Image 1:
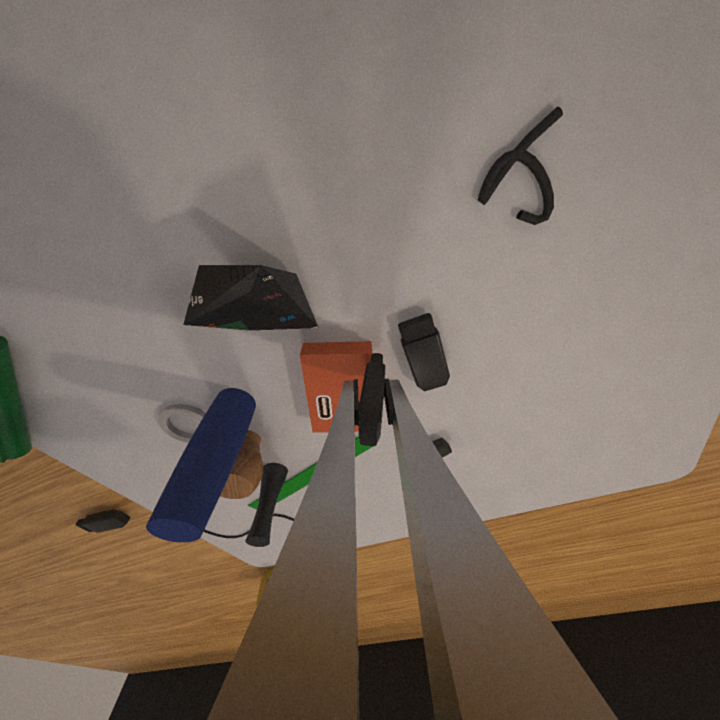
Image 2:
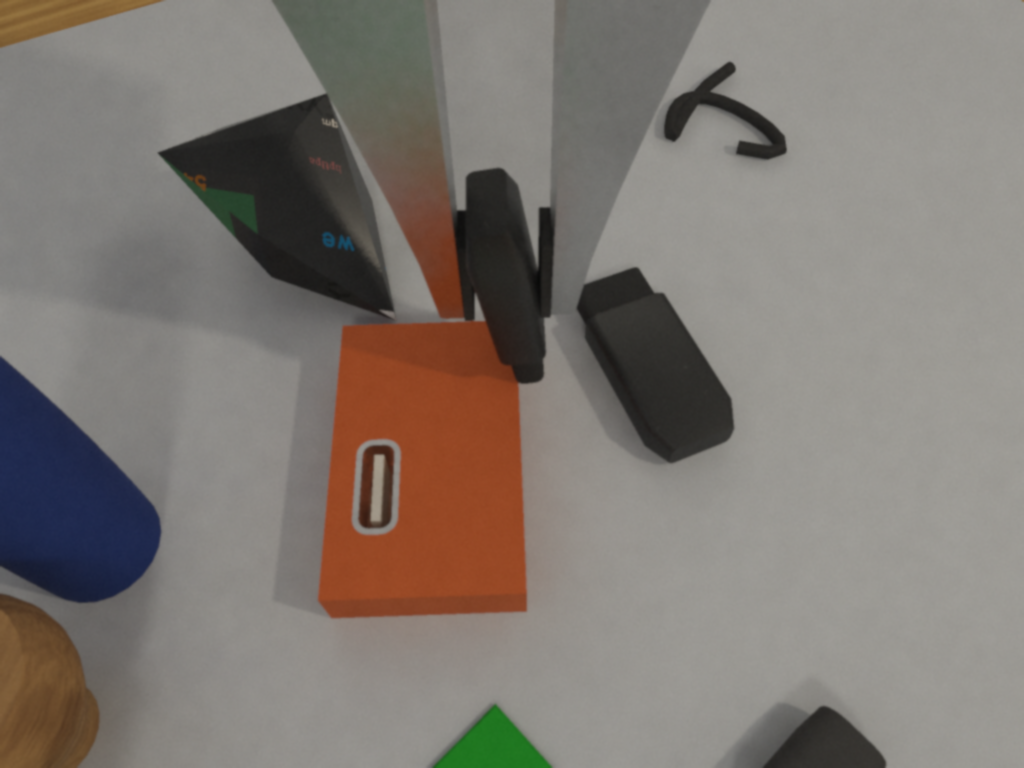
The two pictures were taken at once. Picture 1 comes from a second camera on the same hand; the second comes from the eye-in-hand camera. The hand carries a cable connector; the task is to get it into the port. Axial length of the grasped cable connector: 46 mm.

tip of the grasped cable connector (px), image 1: (377, 366)
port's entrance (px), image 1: (324, 407)
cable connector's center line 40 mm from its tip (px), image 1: (369, 422)
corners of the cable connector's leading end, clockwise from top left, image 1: (371, 352), (383, 353), (382, 379), (371, 378)
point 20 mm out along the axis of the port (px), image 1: (321, 433)
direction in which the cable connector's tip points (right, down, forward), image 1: [0.14, -0.59, 0.79]
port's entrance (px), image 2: (376, 485)
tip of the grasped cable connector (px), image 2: (528, 348)
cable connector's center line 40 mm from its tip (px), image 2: (493, 227)
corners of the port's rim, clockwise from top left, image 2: (363, 445), (395, 444), (391, 528), (357, 529)
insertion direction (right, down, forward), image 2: [0.02, 0.51, 0.86]
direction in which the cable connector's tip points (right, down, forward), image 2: [0.17, 0.49, 0.86]
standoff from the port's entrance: 0.7 mm
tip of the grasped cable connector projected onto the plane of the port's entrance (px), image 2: (528, 350)
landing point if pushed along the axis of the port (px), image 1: (376, 365)
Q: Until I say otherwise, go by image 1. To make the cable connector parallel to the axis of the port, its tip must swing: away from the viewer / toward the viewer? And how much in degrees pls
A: away, 1°
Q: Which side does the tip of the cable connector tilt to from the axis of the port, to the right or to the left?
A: right
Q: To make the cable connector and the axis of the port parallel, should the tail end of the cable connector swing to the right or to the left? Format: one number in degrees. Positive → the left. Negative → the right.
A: -9
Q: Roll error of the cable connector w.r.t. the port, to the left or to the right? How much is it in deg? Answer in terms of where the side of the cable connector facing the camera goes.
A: 0°
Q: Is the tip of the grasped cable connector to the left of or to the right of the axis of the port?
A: right
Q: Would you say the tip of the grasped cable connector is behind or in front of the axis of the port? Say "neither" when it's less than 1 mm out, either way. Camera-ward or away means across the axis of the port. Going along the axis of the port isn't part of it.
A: in front
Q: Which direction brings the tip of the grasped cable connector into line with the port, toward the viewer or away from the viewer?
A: away
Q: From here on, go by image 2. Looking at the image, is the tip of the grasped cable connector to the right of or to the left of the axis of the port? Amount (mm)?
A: right, 35.1 mm
